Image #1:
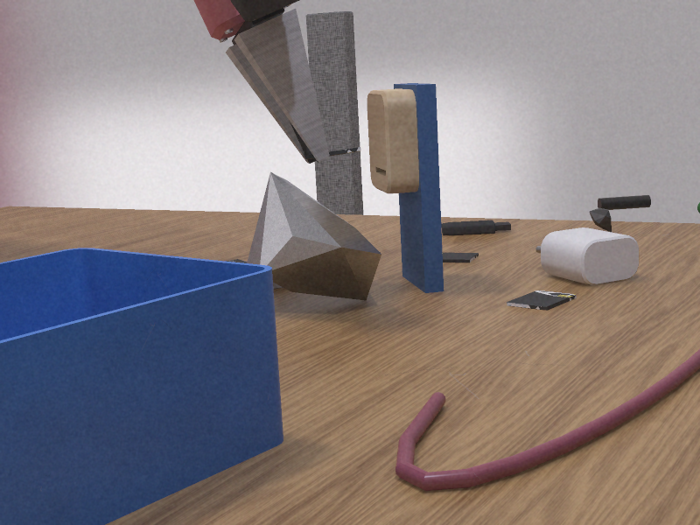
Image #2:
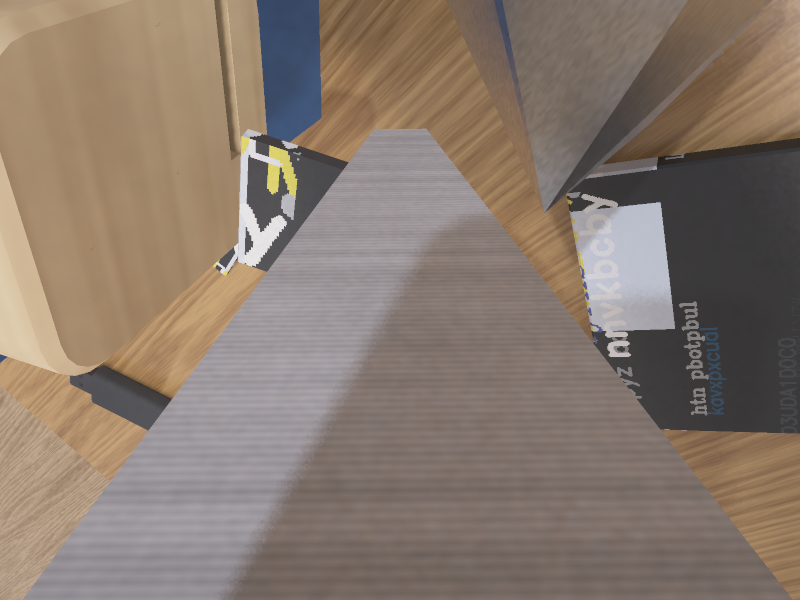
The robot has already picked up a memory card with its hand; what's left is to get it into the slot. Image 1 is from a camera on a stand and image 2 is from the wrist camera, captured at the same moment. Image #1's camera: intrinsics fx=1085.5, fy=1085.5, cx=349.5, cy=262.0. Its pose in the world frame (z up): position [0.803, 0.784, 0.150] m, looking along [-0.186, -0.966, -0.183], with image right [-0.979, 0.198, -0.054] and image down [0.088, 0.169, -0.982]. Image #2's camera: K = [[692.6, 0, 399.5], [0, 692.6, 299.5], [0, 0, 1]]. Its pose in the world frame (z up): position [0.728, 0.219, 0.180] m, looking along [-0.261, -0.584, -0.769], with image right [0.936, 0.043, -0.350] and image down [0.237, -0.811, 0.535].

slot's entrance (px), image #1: [380, 171]
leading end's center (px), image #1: [360, 149]
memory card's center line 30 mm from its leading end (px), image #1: [309, 157]
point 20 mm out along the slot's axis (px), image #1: [346, 174]
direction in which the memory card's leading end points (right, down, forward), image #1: [0.99, -0.15, -0.01]
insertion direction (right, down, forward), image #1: [0.98, -0.09, 0.19]
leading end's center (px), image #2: [241, 199]
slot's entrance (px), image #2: [229, 82]
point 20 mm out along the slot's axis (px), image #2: [344, 103]
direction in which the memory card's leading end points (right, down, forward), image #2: [-0.94, -0.33, 0.07]
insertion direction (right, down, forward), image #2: [-0.94, -0.24, 0.26]
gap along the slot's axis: 8.4 mm
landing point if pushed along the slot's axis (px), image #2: [194, 189]
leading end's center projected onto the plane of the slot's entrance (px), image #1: [374, 148]
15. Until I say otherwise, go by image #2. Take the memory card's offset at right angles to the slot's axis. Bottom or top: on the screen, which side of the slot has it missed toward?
bottom
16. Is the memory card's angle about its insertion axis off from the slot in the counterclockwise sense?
Yes.
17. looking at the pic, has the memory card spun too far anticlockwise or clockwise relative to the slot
anticlockwise
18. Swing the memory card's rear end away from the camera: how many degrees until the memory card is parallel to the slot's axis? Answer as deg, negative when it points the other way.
-10
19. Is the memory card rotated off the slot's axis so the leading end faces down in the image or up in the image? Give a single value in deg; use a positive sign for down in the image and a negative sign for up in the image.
-7
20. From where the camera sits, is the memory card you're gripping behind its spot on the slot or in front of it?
In front
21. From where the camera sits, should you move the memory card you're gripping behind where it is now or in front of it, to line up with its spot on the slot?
Behind
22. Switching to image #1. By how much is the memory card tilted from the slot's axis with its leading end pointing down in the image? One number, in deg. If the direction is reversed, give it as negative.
-5
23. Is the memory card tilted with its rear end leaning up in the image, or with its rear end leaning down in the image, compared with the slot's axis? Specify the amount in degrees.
down, 5°
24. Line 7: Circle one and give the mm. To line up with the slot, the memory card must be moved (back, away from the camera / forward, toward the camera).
Forward, toward the camera, 11.8 mm
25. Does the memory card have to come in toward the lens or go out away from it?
in
